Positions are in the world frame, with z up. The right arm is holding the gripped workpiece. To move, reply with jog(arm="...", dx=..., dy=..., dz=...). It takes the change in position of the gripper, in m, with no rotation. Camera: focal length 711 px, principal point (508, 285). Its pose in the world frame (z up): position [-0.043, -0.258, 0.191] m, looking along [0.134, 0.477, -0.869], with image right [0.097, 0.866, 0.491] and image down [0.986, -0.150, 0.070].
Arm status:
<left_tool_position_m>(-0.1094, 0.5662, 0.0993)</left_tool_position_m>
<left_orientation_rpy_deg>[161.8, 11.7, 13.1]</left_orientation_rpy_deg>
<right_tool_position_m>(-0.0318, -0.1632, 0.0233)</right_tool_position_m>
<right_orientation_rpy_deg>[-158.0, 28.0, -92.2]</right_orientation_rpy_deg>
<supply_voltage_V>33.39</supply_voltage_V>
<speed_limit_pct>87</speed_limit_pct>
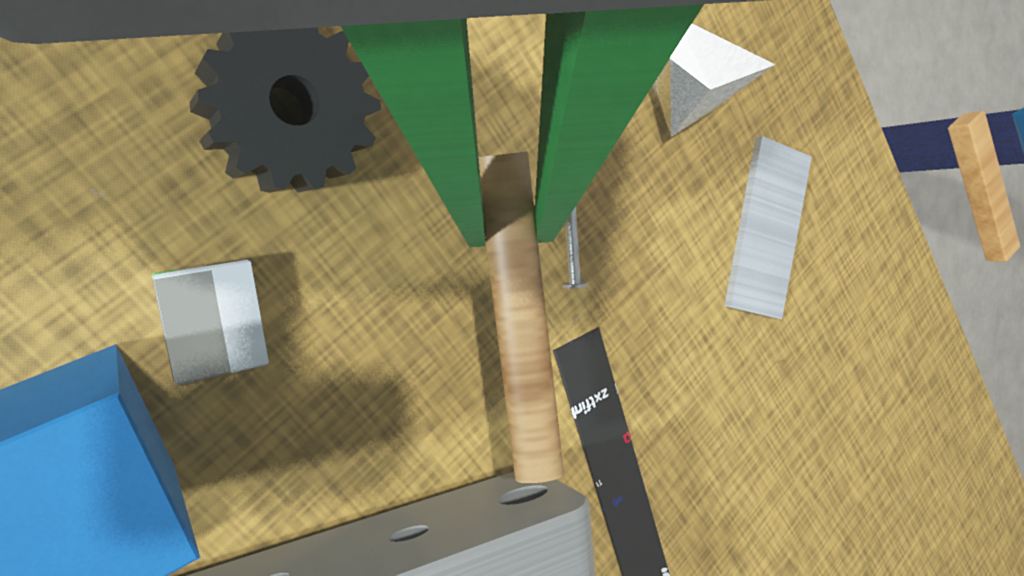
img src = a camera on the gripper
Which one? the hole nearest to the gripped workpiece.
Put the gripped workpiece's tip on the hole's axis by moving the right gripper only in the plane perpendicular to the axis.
jog(arm="right", dx=0.0000, dy=-0.0028, dz=-0.0055)
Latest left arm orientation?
[161.8, 11.7, 13.1]
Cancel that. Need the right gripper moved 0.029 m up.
jog(arm="right", dx=0.0000, dy=0.0000, dz=0.0290)
